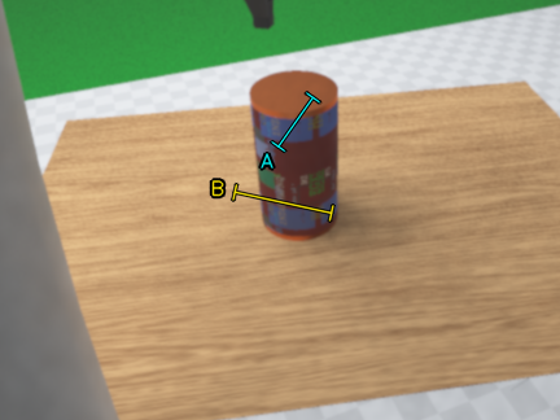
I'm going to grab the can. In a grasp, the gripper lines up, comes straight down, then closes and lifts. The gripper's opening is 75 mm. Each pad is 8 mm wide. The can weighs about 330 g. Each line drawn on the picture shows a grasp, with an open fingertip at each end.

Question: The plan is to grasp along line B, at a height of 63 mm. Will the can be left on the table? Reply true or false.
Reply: true
